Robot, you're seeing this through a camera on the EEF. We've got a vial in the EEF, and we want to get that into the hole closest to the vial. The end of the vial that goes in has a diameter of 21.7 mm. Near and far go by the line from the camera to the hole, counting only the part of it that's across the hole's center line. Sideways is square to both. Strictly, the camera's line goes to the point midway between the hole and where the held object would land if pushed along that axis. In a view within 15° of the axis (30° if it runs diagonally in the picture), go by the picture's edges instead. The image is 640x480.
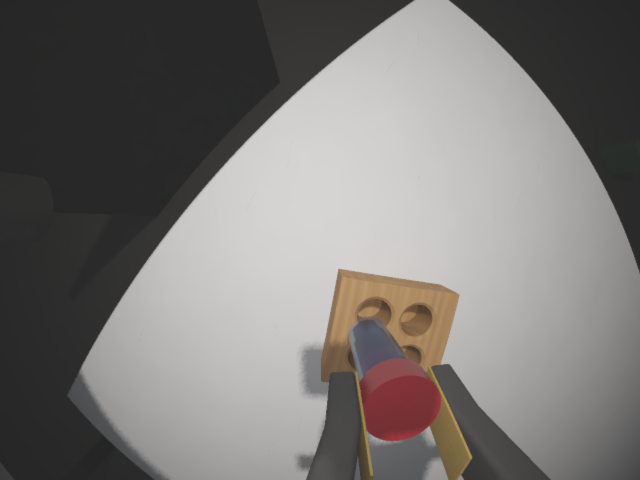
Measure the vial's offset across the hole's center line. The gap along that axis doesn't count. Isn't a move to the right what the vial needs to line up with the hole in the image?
Yes

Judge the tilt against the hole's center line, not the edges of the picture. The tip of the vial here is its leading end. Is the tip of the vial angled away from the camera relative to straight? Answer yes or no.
yes

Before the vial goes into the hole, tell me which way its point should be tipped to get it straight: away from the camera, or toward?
Toward

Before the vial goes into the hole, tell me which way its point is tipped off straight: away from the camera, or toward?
Away
